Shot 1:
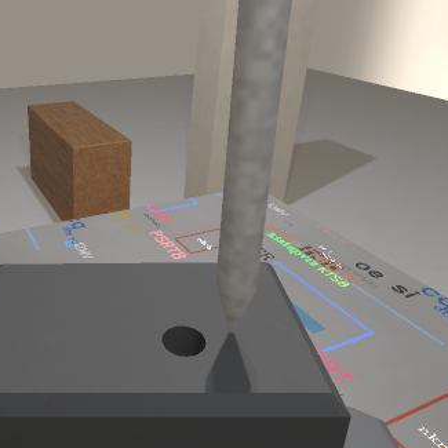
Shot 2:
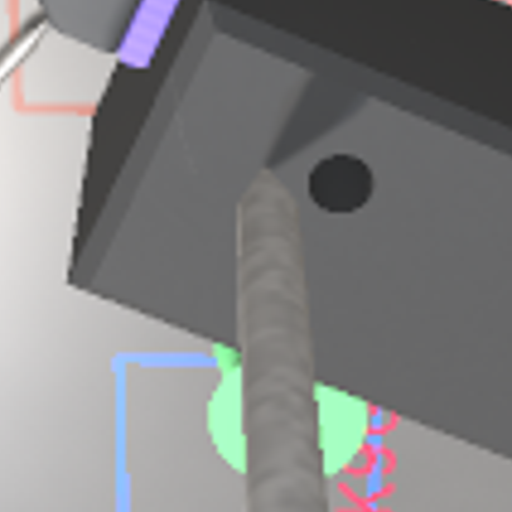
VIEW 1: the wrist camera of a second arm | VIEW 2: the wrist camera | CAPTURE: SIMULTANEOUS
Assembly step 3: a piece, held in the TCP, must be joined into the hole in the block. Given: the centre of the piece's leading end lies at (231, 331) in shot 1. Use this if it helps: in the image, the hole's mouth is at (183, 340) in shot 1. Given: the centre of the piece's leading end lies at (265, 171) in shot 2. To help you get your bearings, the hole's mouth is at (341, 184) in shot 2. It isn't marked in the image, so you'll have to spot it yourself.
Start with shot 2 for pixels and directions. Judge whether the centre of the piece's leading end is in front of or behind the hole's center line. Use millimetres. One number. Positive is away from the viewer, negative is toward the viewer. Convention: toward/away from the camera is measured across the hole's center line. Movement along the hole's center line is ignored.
-1.6

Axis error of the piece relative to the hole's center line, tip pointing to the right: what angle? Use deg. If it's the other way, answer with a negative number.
0
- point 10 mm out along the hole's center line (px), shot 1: (188, 252)
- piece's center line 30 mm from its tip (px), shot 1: (264, 10)
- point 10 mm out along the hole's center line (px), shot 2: (353, 262)
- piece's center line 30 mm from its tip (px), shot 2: (283, 456)
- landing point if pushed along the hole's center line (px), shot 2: (264, 170)
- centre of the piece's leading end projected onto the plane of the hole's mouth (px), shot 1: (231, 332)

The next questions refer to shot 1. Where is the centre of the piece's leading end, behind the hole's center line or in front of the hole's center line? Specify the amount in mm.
behind, 2.2 mm

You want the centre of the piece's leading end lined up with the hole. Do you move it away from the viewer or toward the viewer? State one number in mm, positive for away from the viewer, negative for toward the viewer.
-2.2
